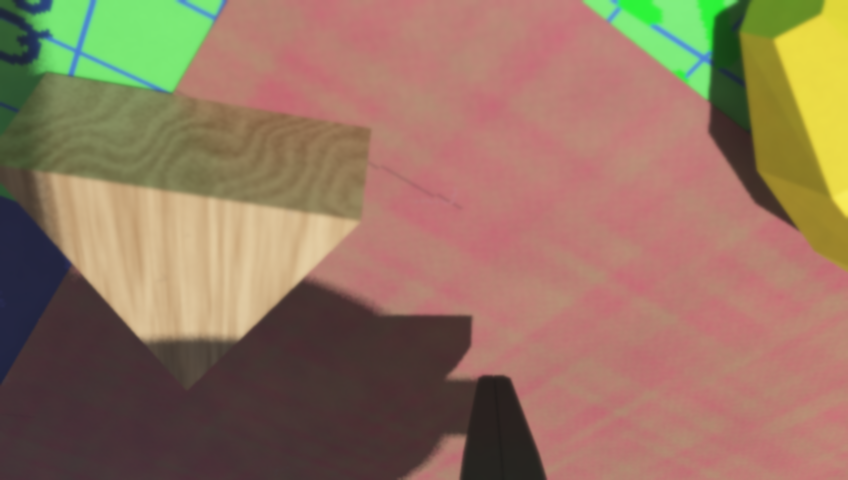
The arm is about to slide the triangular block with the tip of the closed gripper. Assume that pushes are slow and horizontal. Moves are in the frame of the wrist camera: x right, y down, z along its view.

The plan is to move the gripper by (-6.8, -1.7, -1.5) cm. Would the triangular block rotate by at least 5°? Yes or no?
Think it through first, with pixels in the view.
The push goes from (492, 385) to (72, 295).
In the view, it goes mostly left.
The center of mass is at (198, 222). Projected to the push's height, it's at (191, 243).
The push's line passes below the center of mass.
Pushing left, below the center of mass, turns it clockwise.
Answer: Yes

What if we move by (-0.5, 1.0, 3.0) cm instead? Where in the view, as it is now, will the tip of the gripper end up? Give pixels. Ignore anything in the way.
(458, 403)
